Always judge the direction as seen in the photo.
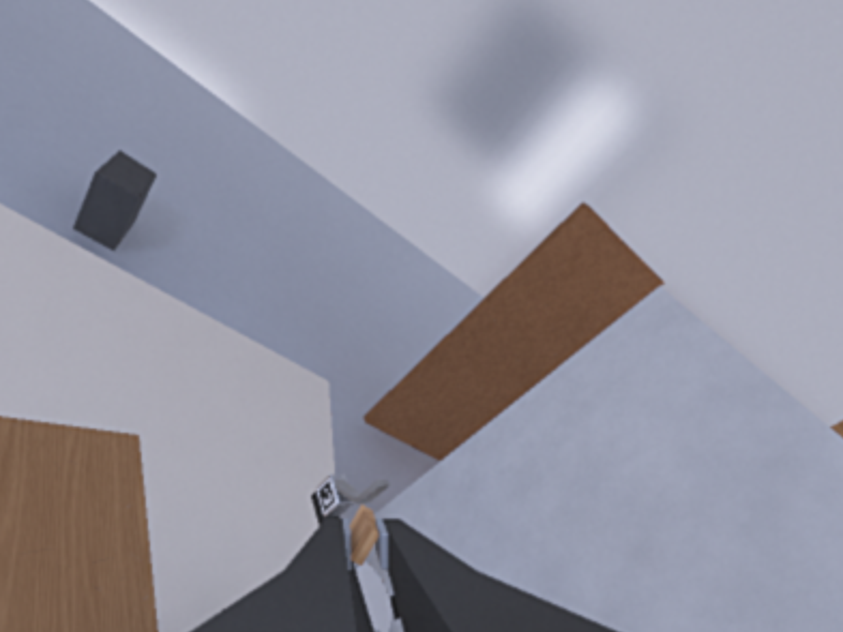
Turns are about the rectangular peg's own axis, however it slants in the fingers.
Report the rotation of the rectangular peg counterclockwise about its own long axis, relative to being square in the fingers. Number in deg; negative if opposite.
-30

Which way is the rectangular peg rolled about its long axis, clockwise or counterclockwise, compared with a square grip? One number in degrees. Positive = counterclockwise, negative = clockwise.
-30
